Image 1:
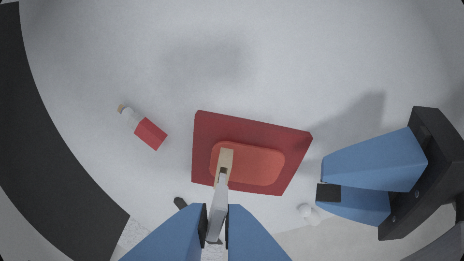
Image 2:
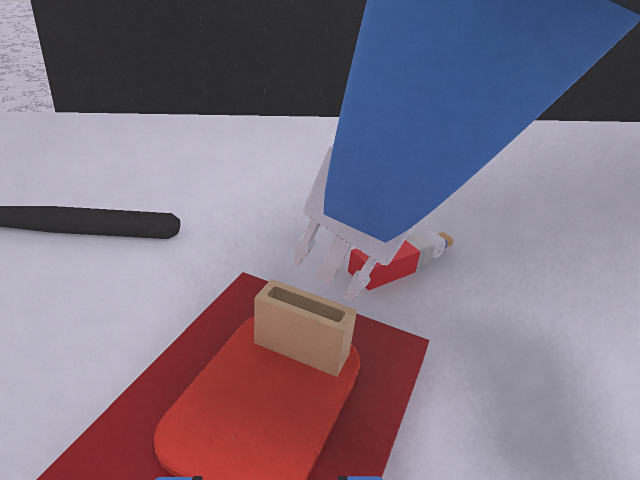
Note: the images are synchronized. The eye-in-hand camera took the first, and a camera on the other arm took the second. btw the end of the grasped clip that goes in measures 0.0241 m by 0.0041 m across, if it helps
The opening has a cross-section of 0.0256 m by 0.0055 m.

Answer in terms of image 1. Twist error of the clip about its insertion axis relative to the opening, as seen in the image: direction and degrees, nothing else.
clockwise 3°
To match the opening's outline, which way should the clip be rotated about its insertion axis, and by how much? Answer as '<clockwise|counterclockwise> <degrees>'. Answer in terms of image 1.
counterclockwise 3
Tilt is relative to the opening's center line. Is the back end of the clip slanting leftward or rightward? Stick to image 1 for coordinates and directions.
It slants rightward.
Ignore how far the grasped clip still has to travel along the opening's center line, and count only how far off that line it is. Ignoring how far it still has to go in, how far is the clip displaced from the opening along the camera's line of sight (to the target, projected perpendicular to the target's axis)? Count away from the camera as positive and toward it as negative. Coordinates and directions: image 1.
-5 mm
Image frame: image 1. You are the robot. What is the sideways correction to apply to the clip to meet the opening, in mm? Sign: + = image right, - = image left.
+1 mm
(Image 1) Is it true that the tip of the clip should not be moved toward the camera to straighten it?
No
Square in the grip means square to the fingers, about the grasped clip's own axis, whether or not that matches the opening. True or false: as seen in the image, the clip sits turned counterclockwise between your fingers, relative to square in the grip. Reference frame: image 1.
False
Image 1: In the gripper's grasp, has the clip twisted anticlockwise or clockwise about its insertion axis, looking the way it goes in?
Clockwise
